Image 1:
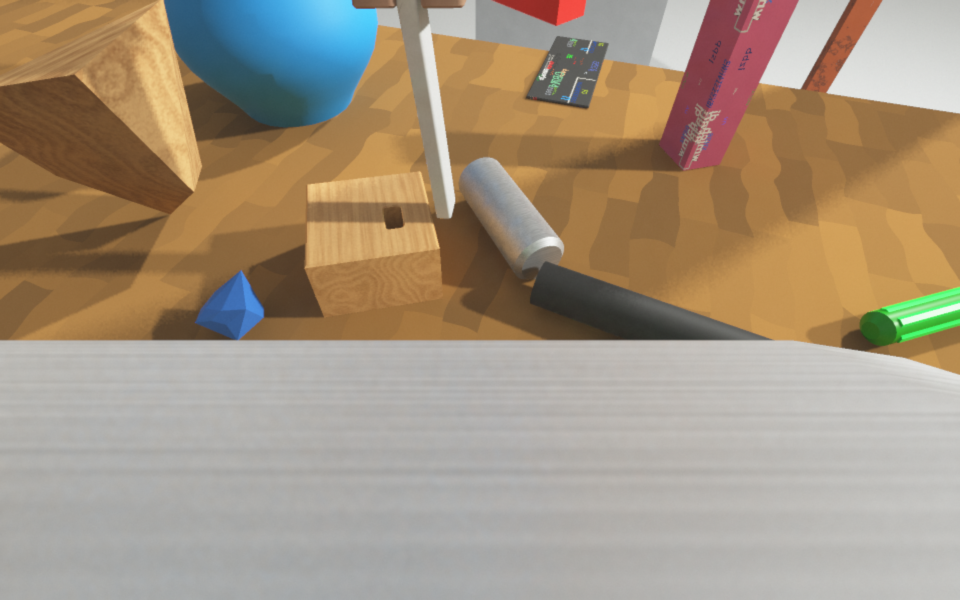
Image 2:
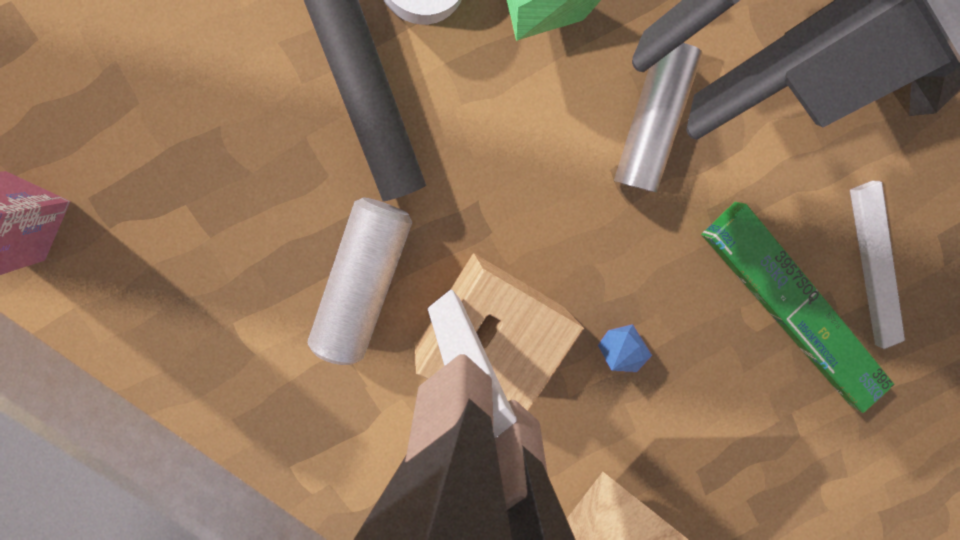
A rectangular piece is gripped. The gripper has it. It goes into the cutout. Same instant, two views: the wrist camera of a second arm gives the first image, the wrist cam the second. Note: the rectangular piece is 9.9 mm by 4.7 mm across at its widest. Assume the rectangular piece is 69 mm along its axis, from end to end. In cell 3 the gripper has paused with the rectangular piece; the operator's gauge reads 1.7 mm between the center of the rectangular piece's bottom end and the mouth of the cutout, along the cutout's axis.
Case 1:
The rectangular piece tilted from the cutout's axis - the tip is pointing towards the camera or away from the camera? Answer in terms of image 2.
Towards
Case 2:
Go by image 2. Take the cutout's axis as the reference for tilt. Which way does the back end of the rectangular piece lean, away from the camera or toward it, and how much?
Away from the camera, 5 degrees.
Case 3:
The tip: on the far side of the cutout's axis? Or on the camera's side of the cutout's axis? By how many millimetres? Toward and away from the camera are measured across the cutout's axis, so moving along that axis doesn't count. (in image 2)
Camera's side, 14.2 mm
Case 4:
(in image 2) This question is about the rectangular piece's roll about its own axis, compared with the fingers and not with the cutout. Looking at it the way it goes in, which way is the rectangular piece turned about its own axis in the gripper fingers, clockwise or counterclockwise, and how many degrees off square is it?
5° clockwise
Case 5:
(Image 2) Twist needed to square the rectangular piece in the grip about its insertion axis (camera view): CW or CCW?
CCW
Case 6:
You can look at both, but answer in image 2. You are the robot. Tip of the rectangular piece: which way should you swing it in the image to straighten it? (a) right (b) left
a
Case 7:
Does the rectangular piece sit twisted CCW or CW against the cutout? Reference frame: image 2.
It sits twisted 20° CW.
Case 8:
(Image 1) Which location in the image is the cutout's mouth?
(393, 216)
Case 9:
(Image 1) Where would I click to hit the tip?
(446, 208)
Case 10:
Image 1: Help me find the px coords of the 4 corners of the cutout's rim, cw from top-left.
(382, 207), (400, 204), (404, 226), (385, 229)
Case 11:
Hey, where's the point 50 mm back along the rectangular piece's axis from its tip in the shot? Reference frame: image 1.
(419, 47)
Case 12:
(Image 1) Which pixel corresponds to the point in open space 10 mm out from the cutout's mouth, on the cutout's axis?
(389, 191)
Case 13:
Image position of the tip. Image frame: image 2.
(444, 304)
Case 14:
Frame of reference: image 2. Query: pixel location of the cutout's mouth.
(486, 332)
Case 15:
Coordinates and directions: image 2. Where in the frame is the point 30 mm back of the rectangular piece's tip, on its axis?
(459, 344)
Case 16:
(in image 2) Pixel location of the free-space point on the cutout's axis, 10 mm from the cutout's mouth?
(491, 343)
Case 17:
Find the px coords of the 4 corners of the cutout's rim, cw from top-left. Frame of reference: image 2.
(488, 313), (503, 322), (485, 350), (470, 341)
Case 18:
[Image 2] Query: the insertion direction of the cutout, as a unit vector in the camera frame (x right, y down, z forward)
[-0.13, -0.23, 0.96]
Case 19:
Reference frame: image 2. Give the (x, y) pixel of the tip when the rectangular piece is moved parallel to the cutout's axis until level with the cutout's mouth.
(443, 302)
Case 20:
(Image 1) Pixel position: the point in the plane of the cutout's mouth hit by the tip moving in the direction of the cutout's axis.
(446, 212)
